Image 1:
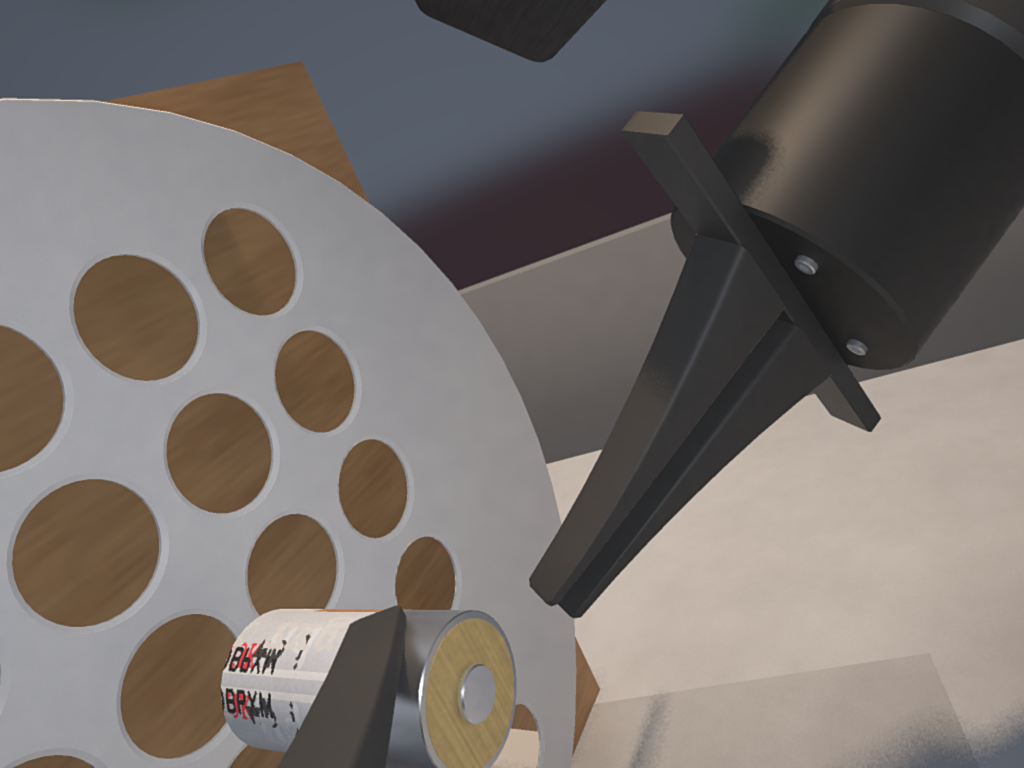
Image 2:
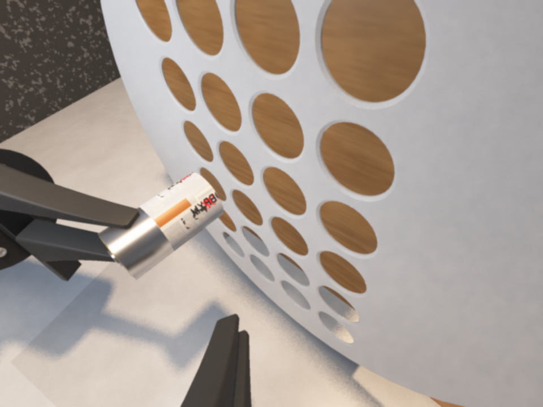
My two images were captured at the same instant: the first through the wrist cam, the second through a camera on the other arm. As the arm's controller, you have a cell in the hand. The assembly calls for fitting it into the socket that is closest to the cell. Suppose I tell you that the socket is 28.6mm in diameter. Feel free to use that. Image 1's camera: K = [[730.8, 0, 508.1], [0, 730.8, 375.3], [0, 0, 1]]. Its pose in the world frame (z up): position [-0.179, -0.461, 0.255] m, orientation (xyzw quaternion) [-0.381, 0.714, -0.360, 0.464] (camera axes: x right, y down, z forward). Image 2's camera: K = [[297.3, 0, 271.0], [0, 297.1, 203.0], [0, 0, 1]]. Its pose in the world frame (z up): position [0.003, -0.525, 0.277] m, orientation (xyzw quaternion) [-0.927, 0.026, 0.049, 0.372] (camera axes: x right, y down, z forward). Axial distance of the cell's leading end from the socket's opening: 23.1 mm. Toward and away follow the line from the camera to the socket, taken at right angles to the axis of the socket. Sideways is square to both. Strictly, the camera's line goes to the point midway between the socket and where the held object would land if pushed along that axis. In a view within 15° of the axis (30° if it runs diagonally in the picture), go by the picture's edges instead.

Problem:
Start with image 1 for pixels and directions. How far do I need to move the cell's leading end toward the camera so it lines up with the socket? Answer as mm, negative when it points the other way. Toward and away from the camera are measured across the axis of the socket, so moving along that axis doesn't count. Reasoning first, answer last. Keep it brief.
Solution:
Image 1: tip at (276, 676), socket at (189, 684)
Image 2: tip at (207, 193), socket at (234, 165)
Let g be the gap along the axis, d the offset away from image 1's camera, and s the offset downward in image 1
s ≈ -3.1 mm
In image 1 it looks 15.9 mm out along the axis: 0.55 g + 0.83 d + 0.01 s = 15.9
In image 2 it looks 19.8 mm out along the axis: 0.91 g + 0.02 d + 0.42 s = 19.8
Solving: g = 23.1 mm, d = 3.9 mm
=> 3.9
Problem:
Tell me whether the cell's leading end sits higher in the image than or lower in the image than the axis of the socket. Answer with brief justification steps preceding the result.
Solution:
Tip at (276, 676), socket at (189, 684)
Gap along the axis ≈ 23.1 mm
Pushed straight in, it lands at (208, 670)
Its miss has a component of 15.6 px up in the image
Scale that way ≈ 5.13 px/mm
Offset = 15.6 / 5.13 = 3.0 mm
=> Higher
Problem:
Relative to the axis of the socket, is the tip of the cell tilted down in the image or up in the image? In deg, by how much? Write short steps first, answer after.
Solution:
Tip at (276, 676)
50 mm back along its center line: (473, 693)
If it were straight, that would be at (473, 693)
The difference has a component of 0.0 px down in the image
At about 6.65 px/mm, that's 0.0 / 6.65 = 0.0 mm
Its rear end leans asin(0.0 / 50) = 0° that way
=> 0 degrees
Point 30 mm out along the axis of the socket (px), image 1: (280, 693)
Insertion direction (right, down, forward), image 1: [-0.82, 0.17, 0.55]
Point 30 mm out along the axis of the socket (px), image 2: (190, 195)
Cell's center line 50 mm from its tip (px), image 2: (116, 257)
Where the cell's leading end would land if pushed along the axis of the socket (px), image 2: (240, 170)
